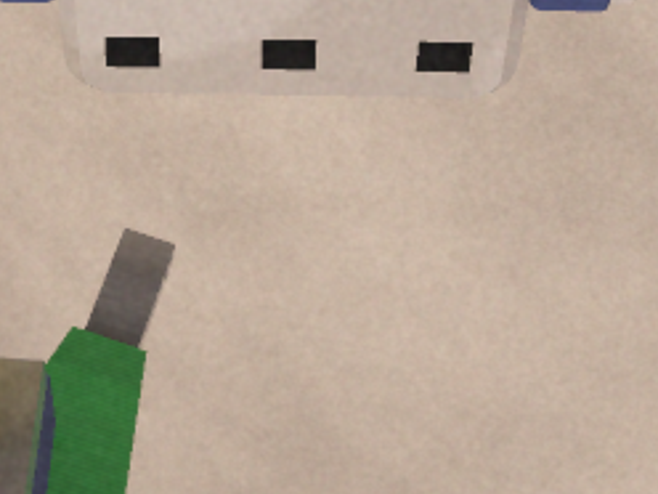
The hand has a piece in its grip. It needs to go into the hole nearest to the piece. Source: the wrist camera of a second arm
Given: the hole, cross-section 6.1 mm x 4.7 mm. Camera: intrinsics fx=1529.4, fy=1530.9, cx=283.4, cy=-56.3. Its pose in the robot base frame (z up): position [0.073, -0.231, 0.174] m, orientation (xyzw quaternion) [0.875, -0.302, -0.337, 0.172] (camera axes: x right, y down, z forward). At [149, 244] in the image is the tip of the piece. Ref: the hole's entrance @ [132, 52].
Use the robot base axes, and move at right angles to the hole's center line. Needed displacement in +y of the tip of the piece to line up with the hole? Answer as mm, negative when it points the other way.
5.1

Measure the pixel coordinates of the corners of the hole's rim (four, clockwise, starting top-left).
[104, 36], [159, 37], [160, 67], [106, 66]

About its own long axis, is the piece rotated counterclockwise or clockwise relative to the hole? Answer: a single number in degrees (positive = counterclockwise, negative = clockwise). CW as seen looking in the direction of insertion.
-8.4

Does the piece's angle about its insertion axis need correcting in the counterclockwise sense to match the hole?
Yes.

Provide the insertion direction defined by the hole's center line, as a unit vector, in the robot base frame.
[-0.26, 0.41, -0.87]

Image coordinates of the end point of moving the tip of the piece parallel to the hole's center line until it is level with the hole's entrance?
[163, 82]

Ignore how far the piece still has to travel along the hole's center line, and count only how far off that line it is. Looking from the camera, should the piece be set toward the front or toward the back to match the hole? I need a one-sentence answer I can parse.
It should be set toward the front.

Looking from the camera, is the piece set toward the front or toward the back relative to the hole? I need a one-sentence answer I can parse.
It is set toward the back.

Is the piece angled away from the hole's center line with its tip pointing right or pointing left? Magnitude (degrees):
14.6° right

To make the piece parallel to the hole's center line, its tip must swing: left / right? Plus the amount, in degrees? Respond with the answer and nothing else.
14.6° left

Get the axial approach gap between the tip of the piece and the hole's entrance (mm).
23.1

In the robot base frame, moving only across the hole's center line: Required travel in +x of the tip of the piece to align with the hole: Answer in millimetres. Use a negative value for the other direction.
1.7

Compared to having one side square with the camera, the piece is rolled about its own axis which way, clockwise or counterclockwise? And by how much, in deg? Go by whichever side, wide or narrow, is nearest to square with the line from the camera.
5.3° counterclockwise

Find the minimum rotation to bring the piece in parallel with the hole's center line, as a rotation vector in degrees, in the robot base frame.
[6, 18, 7]

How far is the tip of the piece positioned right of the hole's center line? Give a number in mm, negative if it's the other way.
3.7

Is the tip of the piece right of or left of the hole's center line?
Right

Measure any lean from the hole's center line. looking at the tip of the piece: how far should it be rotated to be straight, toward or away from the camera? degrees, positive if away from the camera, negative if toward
+13.8°

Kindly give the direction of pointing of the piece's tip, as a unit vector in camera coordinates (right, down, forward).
[0.28, -0.76, 0.59]
